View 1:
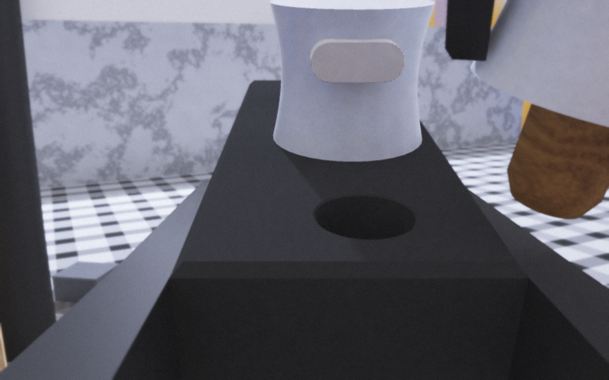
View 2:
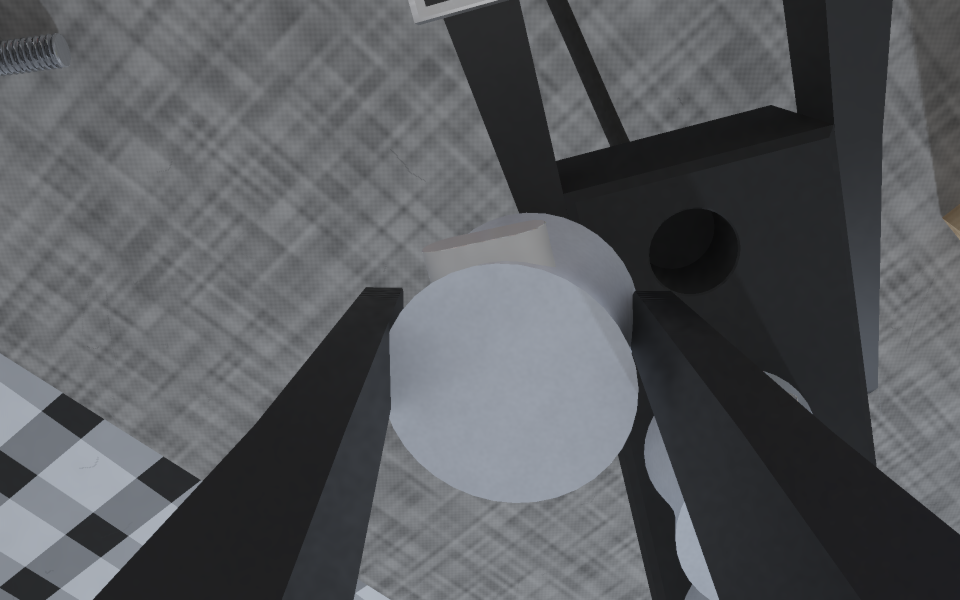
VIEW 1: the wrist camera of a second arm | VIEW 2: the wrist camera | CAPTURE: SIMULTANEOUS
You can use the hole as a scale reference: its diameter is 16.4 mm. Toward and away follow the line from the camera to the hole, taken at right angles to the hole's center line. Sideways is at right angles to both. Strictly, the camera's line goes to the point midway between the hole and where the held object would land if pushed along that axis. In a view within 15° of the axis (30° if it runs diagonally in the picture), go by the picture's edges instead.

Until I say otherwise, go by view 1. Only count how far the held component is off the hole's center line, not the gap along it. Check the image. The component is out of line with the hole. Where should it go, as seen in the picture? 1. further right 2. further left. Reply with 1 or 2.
2

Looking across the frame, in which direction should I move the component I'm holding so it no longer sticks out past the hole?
To the left.

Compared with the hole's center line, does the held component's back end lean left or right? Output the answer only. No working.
Right

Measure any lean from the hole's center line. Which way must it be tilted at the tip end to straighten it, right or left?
right
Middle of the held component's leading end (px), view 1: (545, 201)
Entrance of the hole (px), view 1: (365, 214)
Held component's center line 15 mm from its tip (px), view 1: (583, 110)
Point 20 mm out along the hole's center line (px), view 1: (371, 93)
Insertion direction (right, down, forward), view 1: [0.00, 0.91, 0.41]
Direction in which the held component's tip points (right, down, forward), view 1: [-0.17, 0.88, 0.45]
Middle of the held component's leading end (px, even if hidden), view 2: (544, 284)
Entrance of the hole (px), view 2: (693, 252)
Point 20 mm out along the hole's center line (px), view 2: (722, 284)
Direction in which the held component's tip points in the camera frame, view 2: [0.18, -0.32, 0.93]
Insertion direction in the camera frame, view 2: [0.00, -0.33, 0.94]
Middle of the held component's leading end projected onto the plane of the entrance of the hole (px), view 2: (542, 279)
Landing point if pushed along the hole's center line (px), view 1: (542, 220)

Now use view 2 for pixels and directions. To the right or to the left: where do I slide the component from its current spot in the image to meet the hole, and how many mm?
To the right, 26.6 mm
